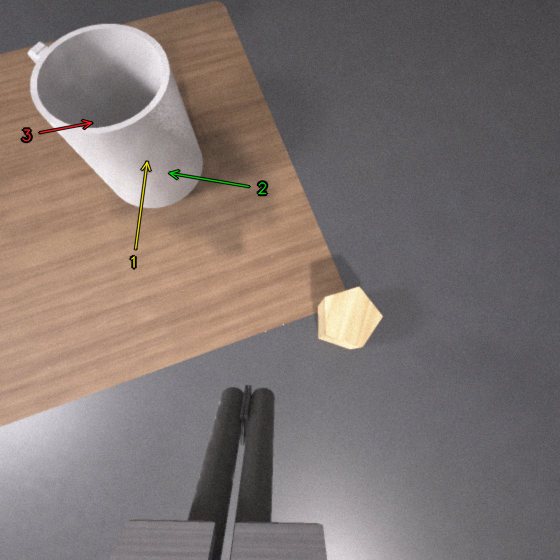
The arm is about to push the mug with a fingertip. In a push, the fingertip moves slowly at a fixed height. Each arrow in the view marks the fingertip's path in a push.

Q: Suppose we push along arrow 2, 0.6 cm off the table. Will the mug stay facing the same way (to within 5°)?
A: No

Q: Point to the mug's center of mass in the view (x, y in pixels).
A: [130, 131]
